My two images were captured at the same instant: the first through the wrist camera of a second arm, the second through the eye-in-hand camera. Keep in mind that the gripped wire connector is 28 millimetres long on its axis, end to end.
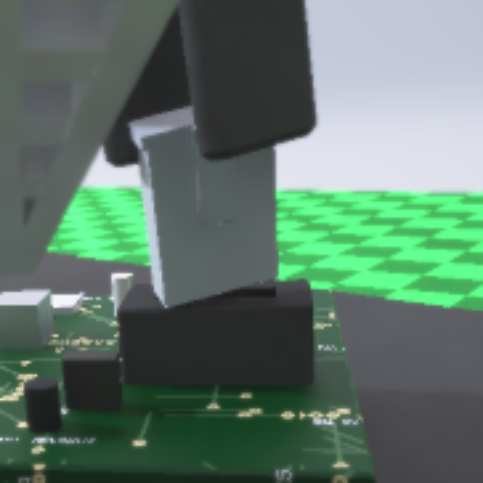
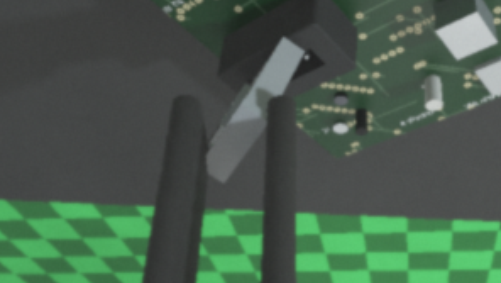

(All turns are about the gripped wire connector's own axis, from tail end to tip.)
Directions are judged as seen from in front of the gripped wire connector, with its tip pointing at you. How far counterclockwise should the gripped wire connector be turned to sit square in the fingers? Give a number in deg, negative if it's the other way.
-30.6
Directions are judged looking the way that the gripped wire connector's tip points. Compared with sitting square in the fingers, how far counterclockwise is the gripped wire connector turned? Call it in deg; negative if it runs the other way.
-30.6
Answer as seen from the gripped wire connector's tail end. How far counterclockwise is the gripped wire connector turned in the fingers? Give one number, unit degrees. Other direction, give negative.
-30.6
